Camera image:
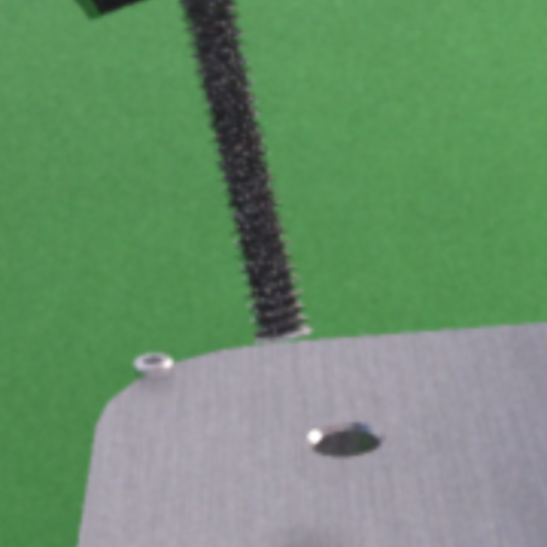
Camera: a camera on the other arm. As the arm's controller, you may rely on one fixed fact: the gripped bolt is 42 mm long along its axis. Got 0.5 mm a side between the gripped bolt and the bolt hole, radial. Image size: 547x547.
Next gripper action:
Tilt the gripped bolt's top 6 degrees right and 18 degrees to the near side, pivoting on its leading end. Move the gripped bolt 5.2 mm right and 2.4 mm to the far side. Then slide it straight in.
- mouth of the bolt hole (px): (346, 439)
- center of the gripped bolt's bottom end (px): (283, 338)
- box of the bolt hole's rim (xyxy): [312, 425, 379, 454]
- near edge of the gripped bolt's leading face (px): (282, 340)
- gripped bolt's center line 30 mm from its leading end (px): (213, 28)
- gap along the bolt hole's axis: 12.9 mm
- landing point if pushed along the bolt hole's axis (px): (297, 454)
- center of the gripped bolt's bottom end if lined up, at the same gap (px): (334, 324)
